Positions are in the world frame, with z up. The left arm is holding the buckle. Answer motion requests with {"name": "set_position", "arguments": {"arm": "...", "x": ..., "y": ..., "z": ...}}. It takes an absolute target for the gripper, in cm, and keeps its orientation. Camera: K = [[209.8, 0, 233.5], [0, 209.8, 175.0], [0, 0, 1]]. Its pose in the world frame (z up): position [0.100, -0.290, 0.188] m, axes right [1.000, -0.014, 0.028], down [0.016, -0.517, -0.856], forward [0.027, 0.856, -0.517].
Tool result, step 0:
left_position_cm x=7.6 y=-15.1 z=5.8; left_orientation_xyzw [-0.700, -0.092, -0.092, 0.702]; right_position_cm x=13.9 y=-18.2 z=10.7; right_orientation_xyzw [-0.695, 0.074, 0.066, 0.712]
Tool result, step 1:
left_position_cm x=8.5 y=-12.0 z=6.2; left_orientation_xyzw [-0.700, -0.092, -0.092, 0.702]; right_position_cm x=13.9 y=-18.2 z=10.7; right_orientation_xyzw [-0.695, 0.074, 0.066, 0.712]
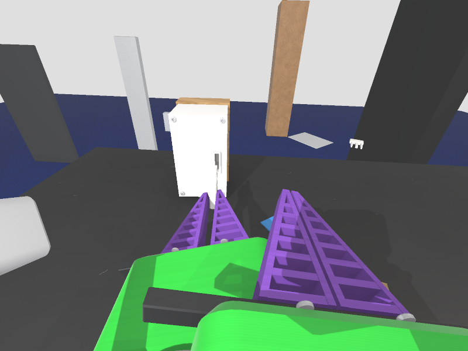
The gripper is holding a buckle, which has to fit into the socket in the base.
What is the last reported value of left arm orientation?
[-0.700, -0.092, -0.092, 0.702]
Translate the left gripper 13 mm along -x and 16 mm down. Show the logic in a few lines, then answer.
Now at x=8.5 y=-12.0 z=6.2
Move by x=-1.3 y=0.0 z=-1.6
x: 8.5 - 1.3 = 7.2
y: -12.0 + 0.0 = -12.0
z: 6.2 - 1.6 = 4.6
=> {"name": "set_position", "arguments": {"arm": "left", "x": 7.2, "y": -12.0, "z": 4.6}}
